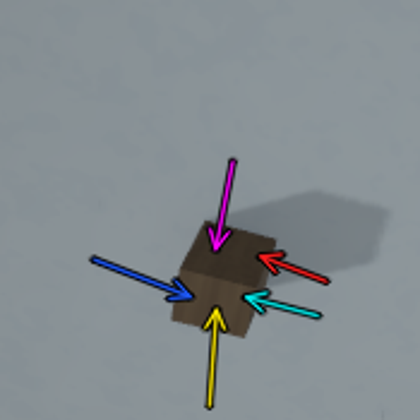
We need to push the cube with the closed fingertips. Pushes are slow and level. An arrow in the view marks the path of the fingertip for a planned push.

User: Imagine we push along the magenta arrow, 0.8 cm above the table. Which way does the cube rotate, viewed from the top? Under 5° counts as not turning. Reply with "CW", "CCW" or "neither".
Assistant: CCW
